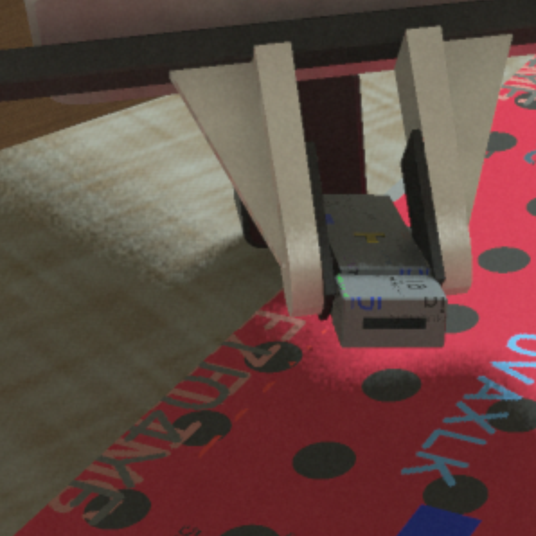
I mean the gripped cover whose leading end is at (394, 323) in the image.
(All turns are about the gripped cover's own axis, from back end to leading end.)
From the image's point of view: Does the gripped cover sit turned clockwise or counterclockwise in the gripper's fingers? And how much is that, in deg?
8.1° clockwise
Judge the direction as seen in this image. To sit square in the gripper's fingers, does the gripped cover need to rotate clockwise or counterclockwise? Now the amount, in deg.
8.1° counterclockwise
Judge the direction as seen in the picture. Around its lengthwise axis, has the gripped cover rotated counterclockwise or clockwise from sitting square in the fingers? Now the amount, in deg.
8.1° clockwise
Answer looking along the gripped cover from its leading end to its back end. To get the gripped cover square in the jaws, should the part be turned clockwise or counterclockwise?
Counterclockwise
